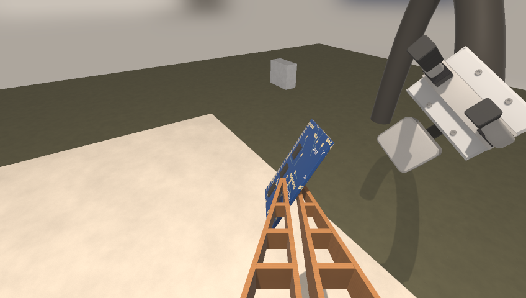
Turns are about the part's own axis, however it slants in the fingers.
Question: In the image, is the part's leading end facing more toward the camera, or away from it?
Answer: away
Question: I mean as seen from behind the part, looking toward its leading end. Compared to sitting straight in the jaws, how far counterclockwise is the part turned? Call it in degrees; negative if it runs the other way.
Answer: -30
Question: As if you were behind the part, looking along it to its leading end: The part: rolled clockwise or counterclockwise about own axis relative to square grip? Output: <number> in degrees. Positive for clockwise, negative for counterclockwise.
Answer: 30
